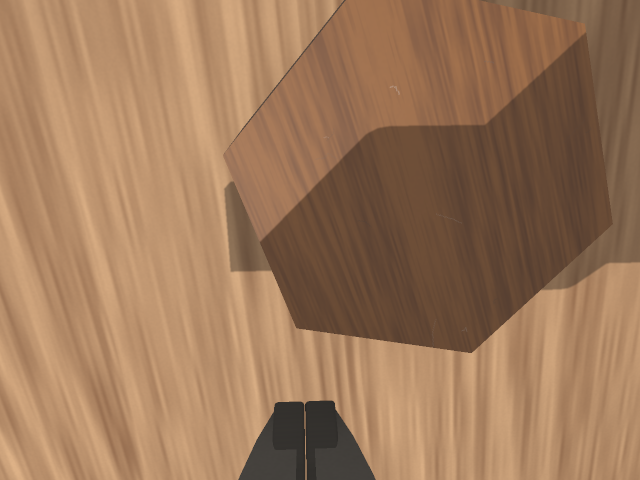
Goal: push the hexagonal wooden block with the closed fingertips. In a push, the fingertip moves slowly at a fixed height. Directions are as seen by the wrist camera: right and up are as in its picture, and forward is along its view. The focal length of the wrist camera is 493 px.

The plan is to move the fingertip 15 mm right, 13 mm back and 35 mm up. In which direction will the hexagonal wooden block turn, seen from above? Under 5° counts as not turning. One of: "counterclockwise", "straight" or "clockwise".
straight

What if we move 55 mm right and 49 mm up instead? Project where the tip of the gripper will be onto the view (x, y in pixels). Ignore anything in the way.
[541, 209]

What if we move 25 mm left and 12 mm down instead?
[198, 467]

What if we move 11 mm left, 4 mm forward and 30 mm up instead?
[259, 289]
